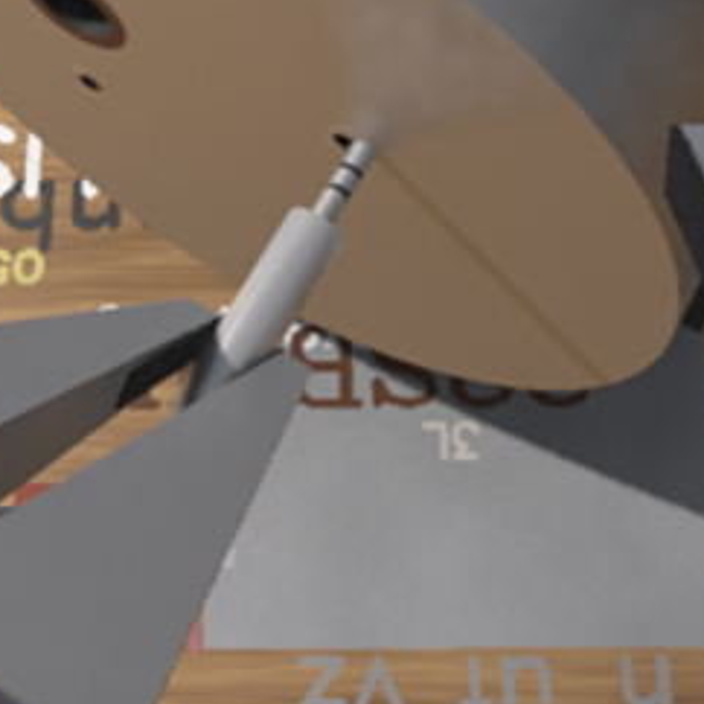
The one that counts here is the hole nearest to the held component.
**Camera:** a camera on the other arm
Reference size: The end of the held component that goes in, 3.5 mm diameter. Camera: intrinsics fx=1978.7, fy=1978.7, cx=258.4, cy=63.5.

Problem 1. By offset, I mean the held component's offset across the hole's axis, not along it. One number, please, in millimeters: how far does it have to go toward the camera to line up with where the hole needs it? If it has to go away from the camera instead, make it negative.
-3.1 mm

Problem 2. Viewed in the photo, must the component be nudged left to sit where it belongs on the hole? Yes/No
Yes

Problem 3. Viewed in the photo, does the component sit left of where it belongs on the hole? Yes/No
No

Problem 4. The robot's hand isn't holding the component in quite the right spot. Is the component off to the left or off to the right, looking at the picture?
It's off to the right.
